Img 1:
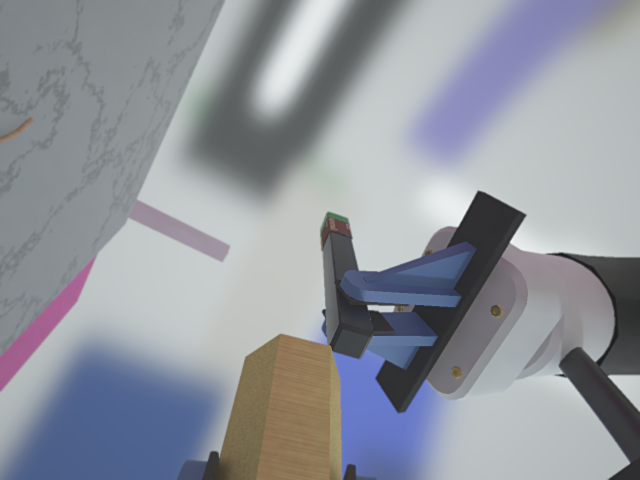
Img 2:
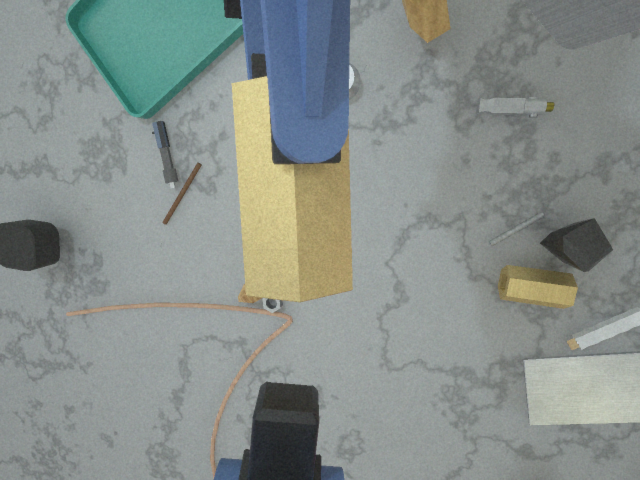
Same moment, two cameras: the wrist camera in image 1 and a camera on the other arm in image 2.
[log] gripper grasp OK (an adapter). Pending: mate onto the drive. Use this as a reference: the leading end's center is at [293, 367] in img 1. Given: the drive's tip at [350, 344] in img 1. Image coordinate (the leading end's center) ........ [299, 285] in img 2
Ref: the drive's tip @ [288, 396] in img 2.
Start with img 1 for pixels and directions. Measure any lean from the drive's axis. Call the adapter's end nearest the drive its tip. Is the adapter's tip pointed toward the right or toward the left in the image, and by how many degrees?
Toward the right, 3°
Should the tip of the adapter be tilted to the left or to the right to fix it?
The tip should be tilted to the left.
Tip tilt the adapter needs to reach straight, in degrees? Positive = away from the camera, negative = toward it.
+7°
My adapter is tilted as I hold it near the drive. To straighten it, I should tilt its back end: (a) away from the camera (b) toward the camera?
b
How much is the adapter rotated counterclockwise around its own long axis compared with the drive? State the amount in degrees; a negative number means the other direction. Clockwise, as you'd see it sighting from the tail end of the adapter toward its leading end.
2
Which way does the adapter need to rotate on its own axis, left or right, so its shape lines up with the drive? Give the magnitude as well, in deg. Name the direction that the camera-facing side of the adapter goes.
right, 2 degrees
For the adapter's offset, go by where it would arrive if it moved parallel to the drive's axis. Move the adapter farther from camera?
Yes
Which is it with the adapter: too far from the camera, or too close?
Too close to the camera, 7.4 mm.
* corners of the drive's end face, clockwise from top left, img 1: [342, 327], [371, 336], [359, 359], [330, 351]
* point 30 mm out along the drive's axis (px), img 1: [361, 418]
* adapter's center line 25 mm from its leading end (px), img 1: [283, 455]
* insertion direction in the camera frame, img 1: [-0.02, -0.40, 0.91]
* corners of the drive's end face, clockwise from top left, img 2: [265, 380], [314, 384], [314, 414], [259, 409]
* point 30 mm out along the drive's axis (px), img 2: [302, 251]
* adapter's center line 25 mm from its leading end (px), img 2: [294, 183]
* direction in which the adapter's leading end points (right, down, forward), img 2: [0.04, 0.99, 0.14]
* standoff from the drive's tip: 18.0 mm
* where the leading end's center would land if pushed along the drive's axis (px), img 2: [292, 353]
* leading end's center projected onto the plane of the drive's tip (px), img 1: [296, 328]
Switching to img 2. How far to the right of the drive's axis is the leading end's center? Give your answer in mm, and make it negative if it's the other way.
0.0
